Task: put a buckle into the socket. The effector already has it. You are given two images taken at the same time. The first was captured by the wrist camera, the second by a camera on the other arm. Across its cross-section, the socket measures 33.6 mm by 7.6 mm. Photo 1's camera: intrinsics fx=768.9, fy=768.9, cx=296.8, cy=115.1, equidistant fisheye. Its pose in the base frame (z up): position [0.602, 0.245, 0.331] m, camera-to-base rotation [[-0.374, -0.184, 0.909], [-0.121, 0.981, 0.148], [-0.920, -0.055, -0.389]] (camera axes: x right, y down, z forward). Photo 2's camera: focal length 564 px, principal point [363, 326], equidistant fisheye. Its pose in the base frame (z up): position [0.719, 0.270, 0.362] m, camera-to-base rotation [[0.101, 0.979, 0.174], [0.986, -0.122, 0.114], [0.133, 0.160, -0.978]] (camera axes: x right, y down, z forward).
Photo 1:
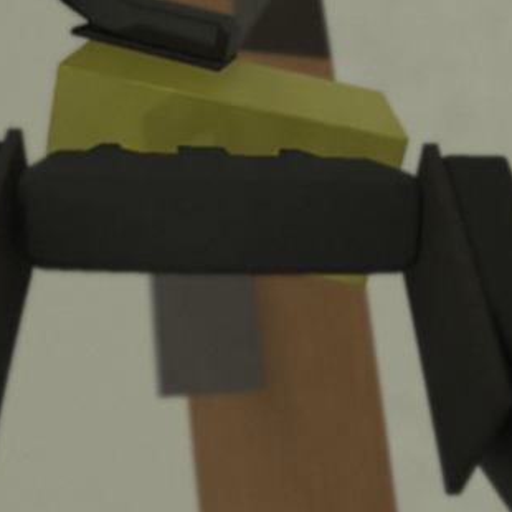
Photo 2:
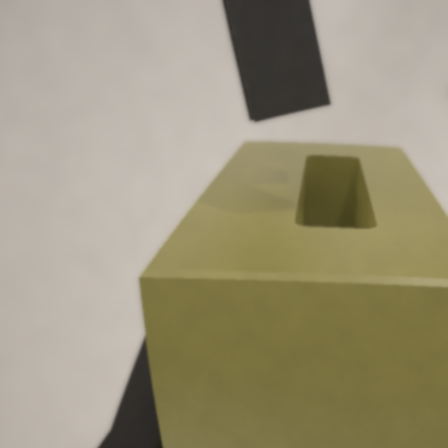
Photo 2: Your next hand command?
Swing the buckle's back end 15 degrees right and 6 degrees toward the camera, pivoting on its leading end. Turn it 9 degrees clockwise, as seen from its back end. Shift the buckle 6.3 mm right and 2.7 mm away from the camera. Then guide it straight in.
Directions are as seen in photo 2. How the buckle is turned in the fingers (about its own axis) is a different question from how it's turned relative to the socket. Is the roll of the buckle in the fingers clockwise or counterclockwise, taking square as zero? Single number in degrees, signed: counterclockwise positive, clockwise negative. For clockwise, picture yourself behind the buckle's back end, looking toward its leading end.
0
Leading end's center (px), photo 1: [199, 168]
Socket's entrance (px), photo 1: [214, 190]
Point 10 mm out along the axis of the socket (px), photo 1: [209, 215]
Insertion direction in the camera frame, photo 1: [-0.03, -0.27, 0.96]
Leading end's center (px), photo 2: [281, 114]
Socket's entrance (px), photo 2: [334, 182]
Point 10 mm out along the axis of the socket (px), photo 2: [338, 98]
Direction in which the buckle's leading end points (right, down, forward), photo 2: [0.20, 0.90, 0.40]
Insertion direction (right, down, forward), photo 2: [-0.07, 0.88, 0.47]
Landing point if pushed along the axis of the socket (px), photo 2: [279, 187]
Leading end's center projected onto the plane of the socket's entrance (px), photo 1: [204, 150]
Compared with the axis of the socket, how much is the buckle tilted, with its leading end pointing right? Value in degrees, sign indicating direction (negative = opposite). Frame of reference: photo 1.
-5
